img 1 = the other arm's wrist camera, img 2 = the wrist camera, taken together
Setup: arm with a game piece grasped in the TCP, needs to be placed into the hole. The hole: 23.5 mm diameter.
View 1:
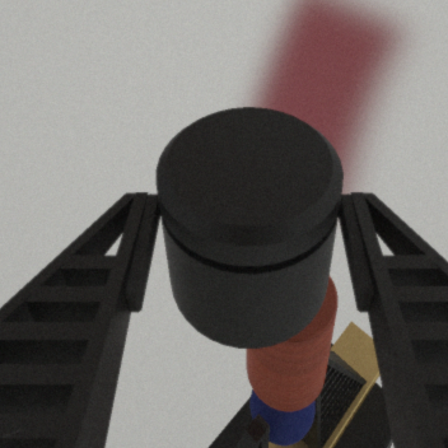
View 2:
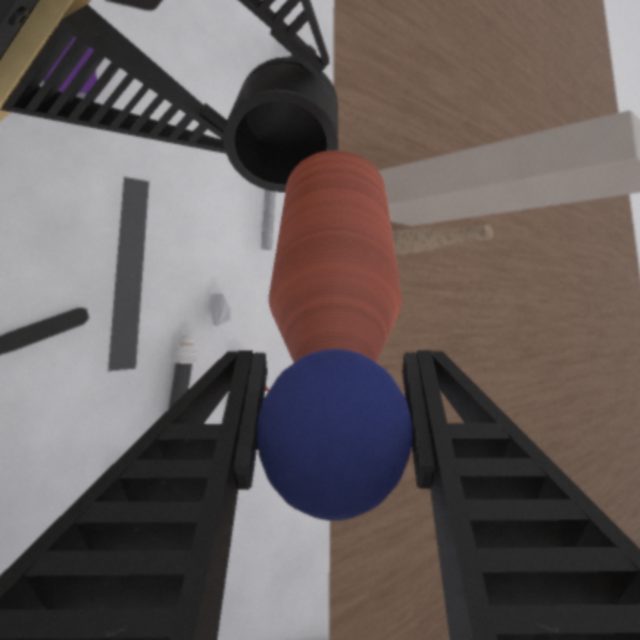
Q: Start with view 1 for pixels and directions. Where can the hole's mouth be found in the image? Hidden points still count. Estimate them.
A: (249, 266)
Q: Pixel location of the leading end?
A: (291, 292)
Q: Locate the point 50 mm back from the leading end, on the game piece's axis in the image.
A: (283, 394)
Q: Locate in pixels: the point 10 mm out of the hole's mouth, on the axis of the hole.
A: (249, 298)
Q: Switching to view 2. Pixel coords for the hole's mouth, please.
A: (280, 144)
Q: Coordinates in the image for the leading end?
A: (335, 193)
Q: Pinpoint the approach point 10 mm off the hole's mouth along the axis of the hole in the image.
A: (277, 163)
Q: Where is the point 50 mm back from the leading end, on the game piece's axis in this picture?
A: (334, 392)
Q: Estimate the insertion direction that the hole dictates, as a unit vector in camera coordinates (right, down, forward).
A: [-0.01, -0.53, 0.85]
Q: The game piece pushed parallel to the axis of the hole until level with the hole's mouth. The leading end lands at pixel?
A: (335, 143)
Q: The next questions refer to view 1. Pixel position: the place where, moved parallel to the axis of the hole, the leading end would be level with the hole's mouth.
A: (297, 223)
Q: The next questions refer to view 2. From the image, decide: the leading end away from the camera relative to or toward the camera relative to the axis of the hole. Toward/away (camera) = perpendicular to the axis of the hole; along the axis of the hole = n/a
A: Toward
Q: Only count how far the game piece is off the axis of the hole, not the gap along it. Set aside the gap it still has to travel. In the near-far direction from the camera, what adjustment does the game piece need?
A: Move it farther from the camera.
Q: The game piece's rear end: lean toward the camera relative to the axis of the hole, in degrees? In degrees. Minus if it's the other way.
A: 0
